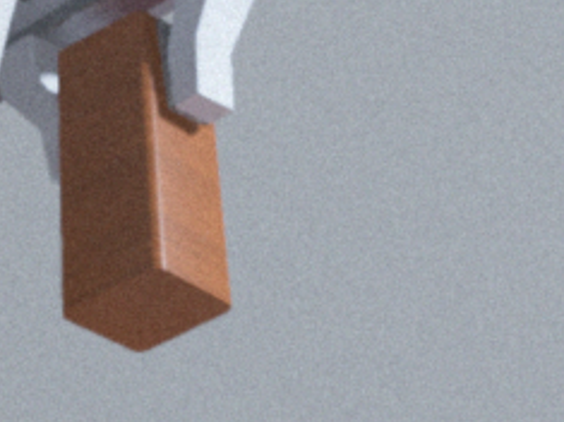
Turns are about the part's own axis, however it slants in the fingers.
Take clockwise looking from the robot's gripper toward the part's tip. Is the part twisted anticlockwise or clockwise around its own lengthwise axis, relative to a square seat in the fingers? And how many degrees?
5° anticlockwise
